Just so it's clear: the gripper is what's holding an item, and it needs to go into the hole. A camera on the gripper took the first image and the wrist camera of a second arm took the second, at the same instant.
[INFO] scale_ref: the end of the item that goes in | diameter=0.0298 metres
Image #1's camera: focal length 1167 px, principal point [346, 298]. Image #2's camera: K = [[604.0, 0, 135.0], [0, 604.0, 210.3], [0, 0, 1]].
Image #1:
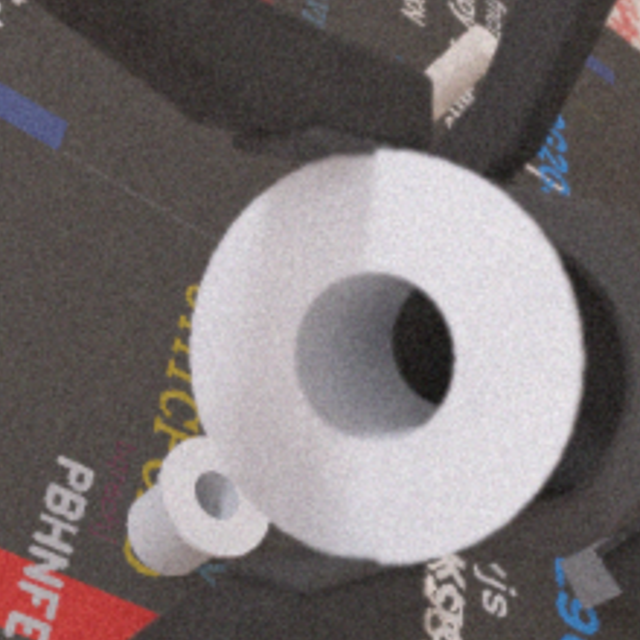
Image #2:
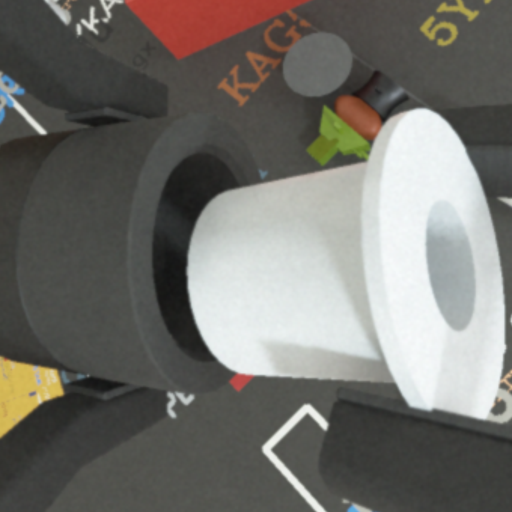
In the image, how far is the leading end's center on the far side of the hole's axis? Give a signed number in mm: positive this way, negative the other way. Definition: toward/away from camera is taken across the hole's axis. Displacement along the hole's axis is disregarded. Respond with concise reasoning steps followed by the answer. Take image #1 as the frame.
Image #1: leading end at [455, 342], hole at [490, 375]
Image #2: leading end at [248, 279], hole at [214, 252]
Let g be the gap along the axis, d the offset away from image #1's camera, and s the offset downward in image #1
s ≈ -4.7 mm
In image #1 it looks 3.4 mm out along the axis: 0.42 g + 0.91 d + 0.03 s = 3.4
In image #2 it looks 5.5 mm out along the axis: 0.87 g + 0.44 d + 0.23 s = 5.5
Solving: g = 7.3 mm, d = 0.5 mm
=> +0.5
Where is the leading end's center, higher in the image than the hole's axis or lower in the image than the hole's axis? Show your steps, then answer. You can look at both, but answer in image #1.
Leading end at [455, 342], hole at [490, 375]
Gap along the axis ≈ 7.3 mm
Pushed straight in, it lands at [480, 339]
Its miss has a component of 37.1 px toward the top of the picture
Scale that way ≈ 7.85 px/mm
Offset = 37.1 / 7.85 = 4.7 mm
=> Higher
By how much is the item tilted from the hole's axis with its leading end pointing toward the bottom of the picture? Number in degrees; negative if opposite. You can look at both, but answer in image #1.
-1
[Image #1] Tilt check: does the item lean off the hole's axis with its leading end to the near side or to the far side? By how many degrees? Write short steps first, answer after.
If it were straight, the item would be seen about 26° from end-on
It's seen about 15° from end-on
Its back end leans 26 - 15 = 11° to the near side, so its leading end points to the far side
=> Far side, 11°
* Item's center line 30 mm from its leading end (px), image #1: [377, 356]
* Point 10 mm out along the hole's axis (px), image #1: [456, 381]
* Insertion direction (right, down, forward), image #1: [0.52, -0.02, 0.85]
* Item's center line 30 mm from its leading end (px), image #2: [441, 265]
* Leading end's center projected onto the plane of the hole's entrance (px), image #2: [209, 278]
